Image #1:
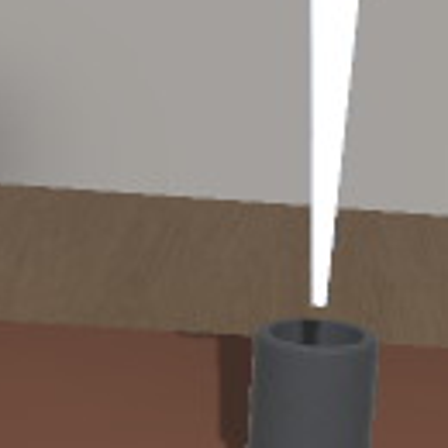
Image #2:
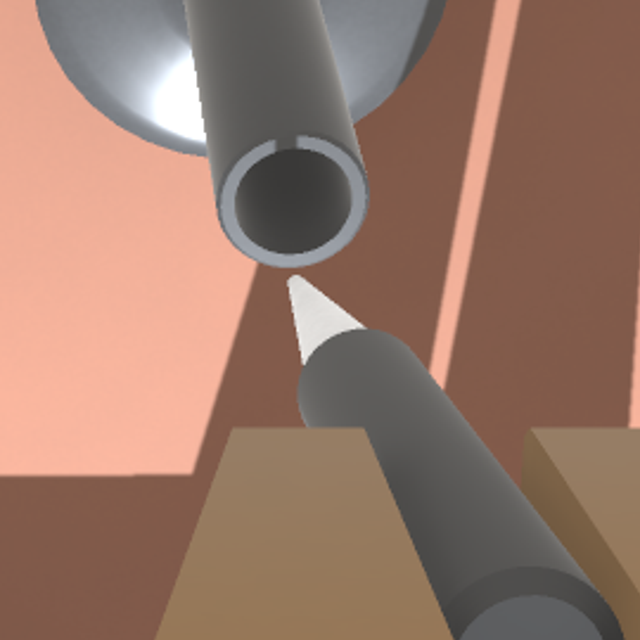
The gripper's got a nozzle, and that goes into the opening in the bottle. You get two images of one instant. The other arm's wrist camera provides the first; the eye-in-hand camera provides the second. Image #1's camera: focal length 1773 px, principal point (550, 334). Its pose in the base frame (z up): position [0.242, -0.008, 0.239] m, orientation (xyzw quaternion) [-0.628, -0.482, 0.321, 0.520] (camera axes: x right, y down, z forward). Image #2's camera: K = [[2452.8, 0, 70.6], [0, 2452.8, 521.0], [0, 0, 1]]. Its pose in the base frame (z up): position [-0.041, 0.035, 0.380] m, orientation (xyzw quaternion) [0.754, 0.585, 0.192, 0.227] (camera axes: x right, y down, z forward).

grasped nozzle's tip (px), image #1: (318, 304)
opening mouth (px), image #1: (317, 333)
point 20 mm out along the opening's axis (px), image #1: (329, 149)
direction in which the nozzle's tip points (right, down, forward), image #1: [-0.04, 0.99, -0.10]
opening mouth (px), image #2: (293, 202)
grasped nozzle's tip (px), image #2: (296, 283)
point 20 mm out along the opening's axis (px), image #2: (317, 316)
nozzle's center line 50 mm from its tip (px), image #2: (362, 393)
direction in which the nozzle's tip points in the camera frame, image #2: [0.00, -0.24, 0.97]
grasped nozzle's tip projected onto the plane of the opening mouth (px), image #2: (290, 257)
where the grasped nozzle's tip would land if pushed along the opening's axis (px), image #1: (316, 346)

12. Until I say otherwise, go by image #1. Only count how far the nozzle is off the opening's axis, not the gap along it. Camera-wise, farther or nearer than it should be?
Nearer

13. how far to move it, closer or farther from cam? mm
farther, 5 mm

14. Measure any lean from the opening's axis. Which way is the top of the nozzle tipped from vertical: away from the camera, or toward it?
away

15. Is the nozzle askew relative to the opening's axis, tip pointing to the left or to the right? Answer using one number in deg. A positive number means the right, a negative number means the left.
1.0

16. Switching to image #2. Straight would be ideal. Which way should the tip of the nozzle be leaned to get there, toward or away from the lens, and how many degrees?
Toward the lens, 20.4°

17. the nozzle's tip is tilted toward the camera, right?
no
